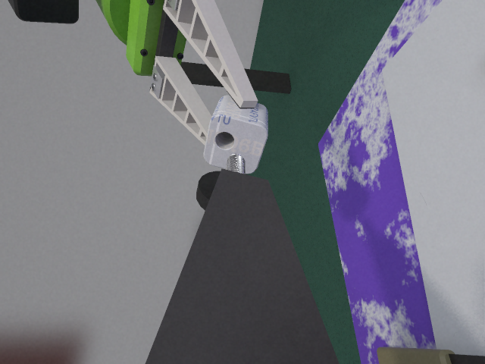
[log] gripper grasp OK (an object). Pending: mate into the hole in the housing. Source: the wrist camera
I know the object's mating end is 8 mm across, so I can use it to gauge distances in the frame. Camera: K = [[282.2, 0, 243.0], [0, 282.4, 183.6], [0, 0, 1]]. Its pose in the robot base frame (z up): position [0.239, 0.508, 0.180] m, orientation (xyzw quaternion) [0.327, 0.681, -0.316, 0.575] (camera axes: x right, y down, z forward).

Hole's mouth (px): (224, 141)
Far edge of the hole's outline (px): (223, 149)
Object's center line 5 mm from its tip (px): (235, 166)
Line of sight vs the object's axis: 25°
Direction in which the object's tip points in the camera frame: [0.00, -0.49, 0.87]
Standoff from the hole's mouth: 15.1 mm
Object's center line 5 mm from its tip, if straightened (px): (234, 167)
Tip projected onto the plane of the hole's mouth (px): (238, 145)
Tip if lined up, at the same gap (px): (220, 156)

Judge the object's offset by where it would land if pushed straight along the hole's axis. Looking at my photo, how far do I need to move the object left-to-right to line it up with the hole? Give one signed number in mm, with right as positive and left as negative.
-6.9 mm

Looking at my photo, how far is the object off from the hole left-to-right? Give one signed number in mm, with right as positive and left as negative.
+6.9 mm

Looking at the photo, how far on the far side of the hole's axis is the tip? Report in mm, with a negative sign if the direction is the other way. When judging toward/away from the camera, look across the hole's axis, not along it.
0.5

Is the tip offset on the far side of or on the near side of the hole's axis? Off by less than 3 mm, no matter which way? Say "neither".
neither

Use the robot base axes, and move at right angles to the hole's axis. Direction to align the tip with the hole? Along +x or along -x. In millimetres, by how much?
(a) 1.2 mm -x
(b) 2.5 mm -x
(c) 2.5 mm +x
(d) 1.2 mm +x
a

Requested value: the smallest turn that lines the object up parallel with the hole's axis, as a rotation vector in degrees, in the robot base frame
[3, 1, -6]

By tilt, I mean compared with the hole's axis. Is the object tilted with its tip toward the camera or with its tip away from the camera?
It's tilted 7° with its tip away from the camera.
